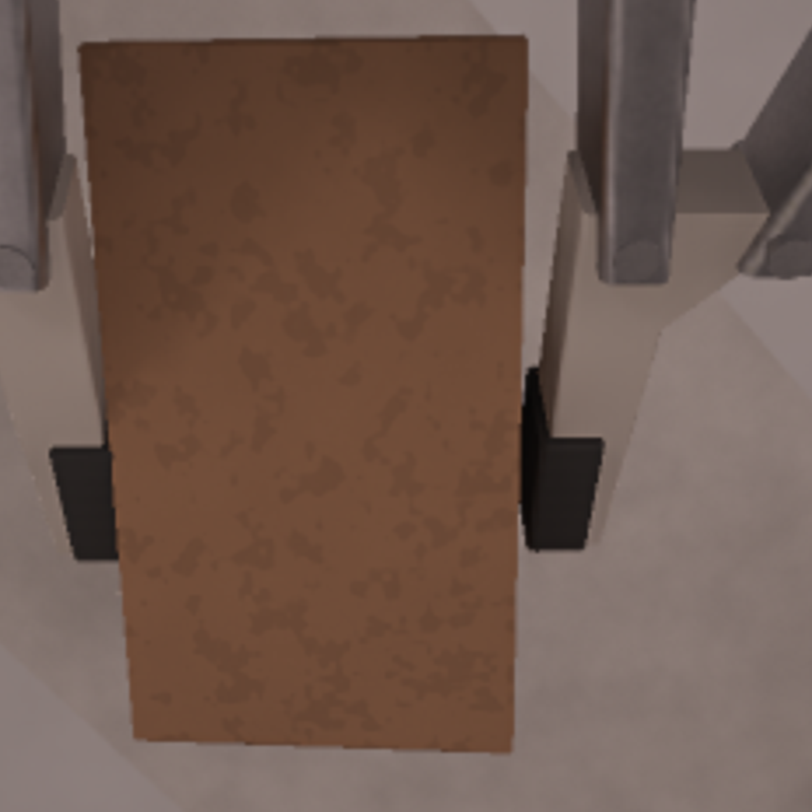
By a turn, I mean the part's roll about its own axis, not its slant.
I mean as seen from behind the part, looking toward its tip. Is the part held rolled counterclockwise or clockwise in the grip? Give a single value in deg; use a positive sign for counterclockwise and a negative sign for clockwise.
-8.3
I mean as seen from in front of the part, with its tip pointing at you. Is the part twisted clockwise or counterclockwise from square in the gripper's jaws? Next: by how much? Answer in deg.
Counterclockwise, 8.3°
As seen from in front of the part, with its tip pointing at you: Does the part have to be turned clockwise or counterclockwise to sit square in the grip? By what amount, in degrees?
Clockwise, 8.3°
